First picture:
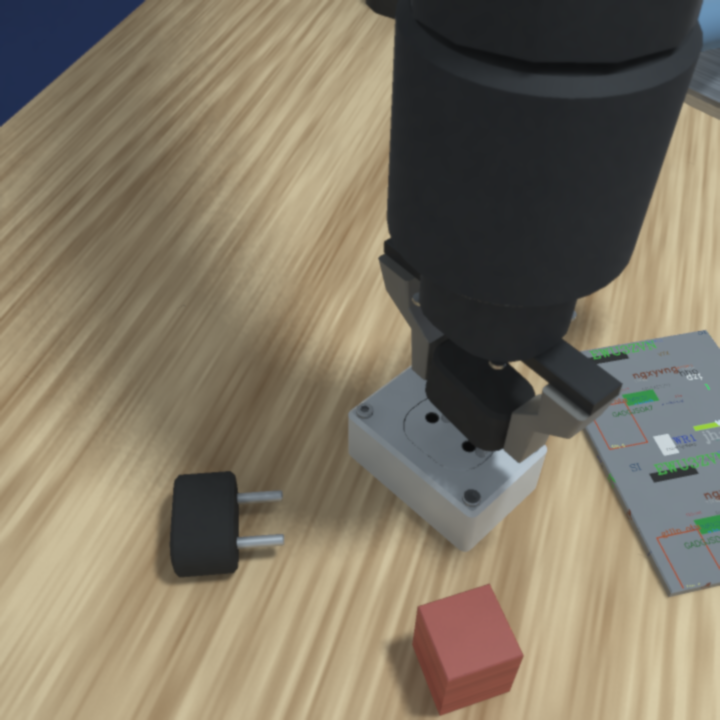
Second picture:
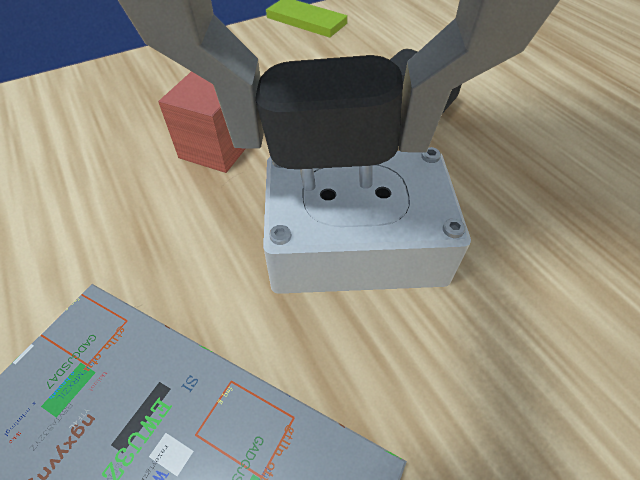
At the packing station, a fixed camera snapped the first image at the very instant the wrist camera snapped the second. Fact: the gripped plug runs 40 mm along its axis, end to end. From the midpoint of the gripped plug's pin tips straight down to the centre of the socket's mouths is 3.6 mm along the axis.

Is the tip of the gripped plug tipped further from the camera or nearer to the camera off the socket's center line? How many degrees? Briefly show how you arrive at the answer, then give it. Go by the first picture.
If it were straight, the gripped plug would be seen about 37° from end-on
It's seen about 35° from end-on
Its top leans 37 - 35 = 2° nearer to the camera, so its tip points further from the camera
Answer: Further, 2 degrees
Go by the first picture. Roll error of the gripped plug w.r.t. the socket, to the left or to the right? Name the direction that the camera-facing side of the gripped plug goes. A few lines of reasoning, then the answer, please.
Across its tip, its midline runs from (442, 415) to (484, 457)
Matched to the socket, that would run from (440, 416) to (486, 456)
So it's rolled about 5° to the left
Answer: Left
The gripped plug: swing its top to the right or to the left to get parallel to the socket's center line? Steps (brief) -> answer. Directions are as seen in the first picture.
Tip at (463, 436)
30 mm back along its center line: (478, 390)
If it were straight, that would be at (472, 385)
The difference has a component of 7.4 px to the right
At about 2.87 px/mm, that's 7.4 / 2.87 = 2.6 mm
Its top leans asin(2.6 / 30) = 5° that way, so its tip points to the left
Answer: Left
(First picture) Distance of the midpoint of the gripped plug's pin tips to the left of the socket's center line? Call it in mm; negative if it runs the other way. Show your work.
Tip at (463, 436), socket at (450, 431)
Gap along the axis ≈ 3.6 mm
Pushed straight in, it lands at (462, 441)
Its miss has a component of 13.5 px to the right
Scale that way ≈ 2.62 px/mm
Offset = 13.5 / 2.62 = 5.2 mm
Answer: -5.2
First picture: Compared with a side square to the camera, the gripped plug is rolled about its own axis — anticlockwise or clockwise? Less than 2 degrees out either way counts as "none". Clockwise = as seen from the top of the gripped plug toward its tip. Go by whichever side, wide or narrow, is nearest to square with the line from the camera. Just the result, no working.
Clockwise
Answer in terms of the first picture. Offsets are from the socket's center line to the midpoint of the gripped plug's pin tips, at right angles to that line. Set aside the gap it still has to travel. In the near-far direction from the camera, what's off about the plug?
It's too near the camera.
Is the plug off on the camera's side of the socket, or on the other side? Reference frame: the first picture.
the camera's side
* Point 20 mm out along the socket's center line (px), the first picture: (455, 399)
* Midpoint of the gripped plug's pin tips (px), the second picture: (337, 186)
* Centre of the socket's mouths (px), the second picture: (355, 193)
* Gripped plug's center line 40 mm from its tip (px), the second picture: (327, 78)
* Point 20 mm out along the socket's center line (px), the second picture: (360, 148)
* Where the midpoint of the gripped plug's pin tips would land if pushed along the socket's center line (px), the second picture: (337, 193)
